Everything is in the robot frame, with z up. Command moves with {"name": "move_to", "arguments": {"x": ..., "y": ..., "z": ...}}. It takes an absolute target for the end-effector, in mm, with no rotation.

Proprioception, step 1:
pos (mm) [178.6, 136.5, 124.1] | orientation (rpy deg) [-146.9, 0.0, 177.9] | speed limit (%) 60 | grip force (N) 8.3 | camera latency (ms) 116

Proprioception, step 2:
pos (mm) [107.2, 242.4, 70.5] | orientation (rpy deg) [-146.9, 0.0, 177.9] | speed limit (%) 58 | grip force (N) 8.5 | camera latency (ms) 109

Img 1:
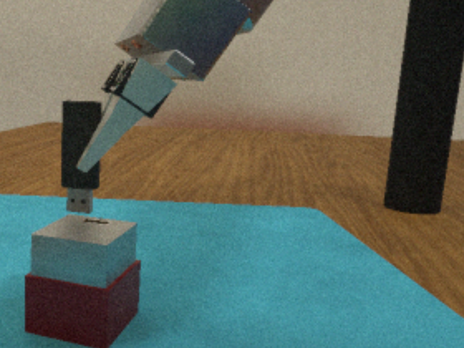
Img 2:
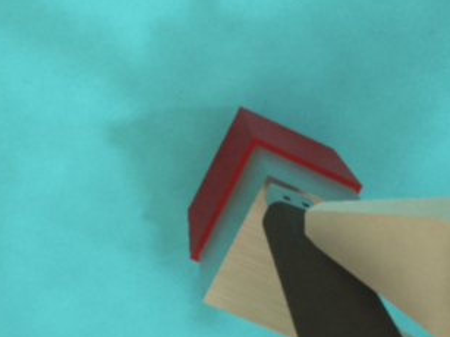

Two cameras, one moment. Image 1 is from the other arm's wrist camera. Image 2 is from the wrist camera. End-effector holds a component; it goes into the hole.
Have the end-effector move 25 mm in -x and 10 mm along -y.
{"name": "move_to", "arguments": {"x": 82.2, "y": 232.4, "z": 70.5}}
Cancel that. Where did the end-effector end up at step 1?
[178.6, 136.5, 124.1]
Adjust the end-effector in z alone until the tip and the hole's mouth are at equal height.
{"name": "move_to", "arguments": {"x": 107.2, "y": 242.4, "z": 68.0}}
